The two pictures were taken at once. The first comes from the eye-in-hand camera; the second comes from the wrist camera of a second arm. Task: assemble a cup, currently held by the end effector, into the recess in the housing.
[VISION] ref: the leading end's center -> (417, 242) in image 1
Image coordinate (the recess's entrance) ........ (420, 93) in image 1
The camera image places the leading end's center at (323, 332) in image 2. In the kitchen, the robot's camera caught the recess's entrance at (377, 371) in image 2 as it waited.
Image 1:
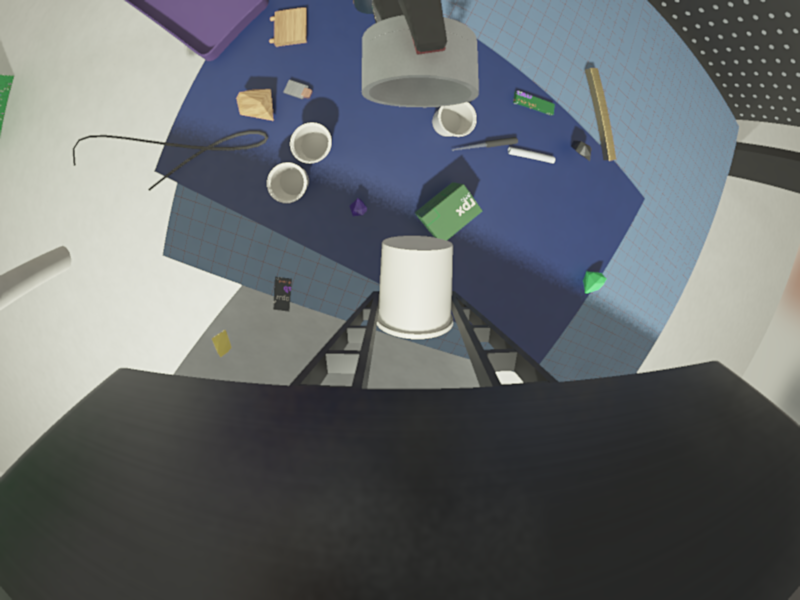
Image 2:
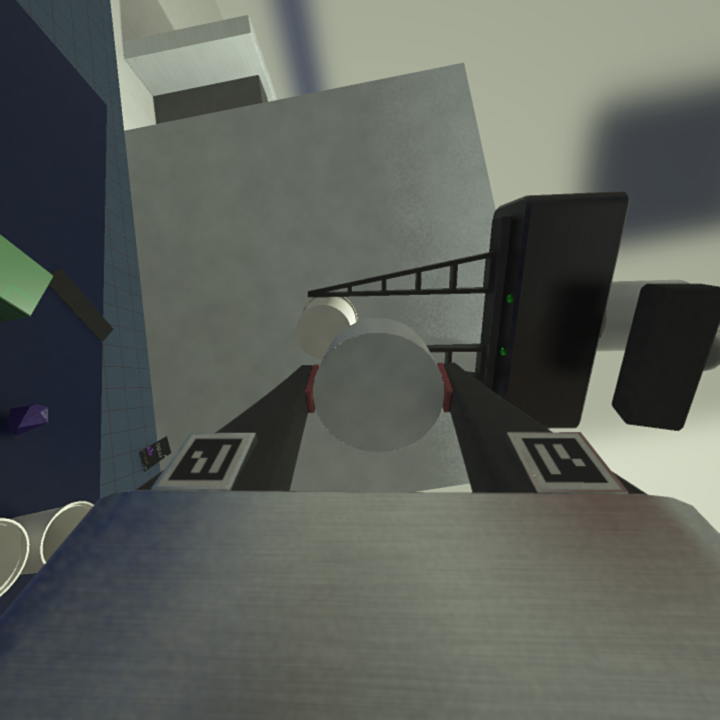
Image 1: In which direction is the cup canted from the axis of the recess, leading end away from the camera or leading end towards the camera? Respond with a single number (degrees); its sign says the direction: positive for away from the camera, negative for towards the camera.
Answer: -3
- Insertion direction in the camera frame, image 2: [-0.05, 0.32, -0.95]
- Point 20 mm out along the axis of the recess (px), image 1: (420, 142)
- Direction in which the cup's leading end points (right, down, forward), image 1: [0.02, -0.93, -0.38]

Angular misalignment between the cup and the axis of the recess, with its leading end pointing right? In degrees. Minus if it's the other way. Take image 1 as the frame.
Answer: 1

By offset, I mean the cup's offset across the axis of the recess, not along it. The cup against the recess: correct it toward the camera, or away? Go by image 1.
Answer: toward the camera

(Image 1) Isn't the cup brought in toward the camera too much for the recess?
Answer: No
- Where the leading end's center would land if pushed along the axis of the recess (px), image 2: (299, 370)
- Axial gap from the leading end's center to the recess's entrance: 65 mm
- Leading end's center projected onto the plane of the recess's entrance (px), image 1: (418, 112)
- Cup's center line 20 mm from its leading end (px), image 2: (326, 326)
